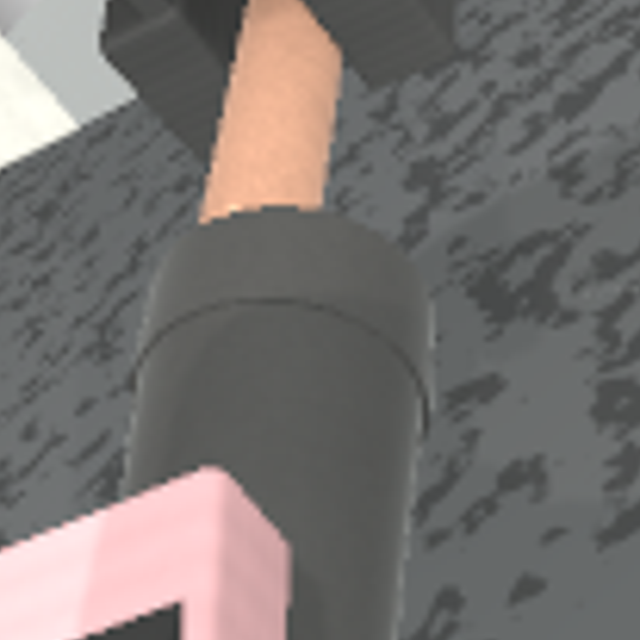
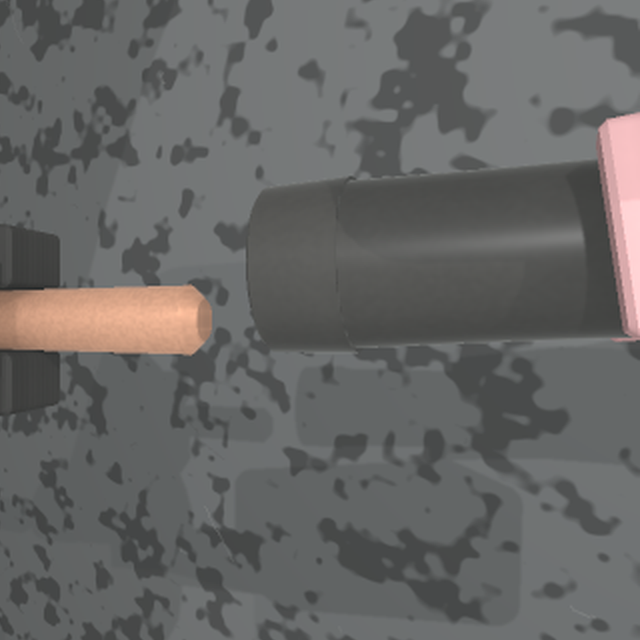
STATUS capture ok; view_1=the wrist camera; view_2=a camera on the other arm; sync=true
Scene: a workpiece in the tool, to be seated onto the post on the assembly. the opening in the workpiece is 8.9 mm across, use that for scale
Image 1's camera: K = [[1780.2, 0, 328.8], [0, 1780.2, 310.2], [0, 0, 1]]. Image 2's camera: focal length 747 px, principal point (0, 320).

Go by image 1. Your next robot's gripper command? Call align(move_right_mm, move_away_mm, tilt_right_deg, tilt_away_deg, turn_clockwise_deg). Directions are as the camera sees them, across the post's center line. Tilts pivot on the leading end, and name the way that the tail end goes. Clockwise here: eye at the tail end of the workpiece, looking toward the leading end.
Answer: align(-3.2, 4.8, -1, 1, 0)
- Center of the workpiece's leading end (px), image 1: (292, 312)
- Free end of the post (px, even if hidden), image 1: (251, 269)
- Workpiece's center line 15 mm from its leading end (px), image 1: (267, 489)
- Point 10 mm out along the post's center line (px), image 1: (231, 373)
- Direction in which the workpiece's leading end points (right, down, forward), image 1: [0.08, -0.68, 0.73]
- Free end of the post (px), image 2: (204, 319)
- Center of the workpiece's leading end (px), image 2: (272, 269)
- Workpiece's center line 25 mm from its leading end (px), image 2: (554, 251)
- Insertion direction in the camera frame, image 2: [-0.80, 0.00, 0.60]
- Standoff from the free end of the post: 8.4 mm
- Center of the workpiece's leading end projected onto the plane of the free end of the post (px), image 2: (199, 272)
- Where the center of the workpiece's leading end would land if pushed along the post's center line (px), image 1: (305, 225)
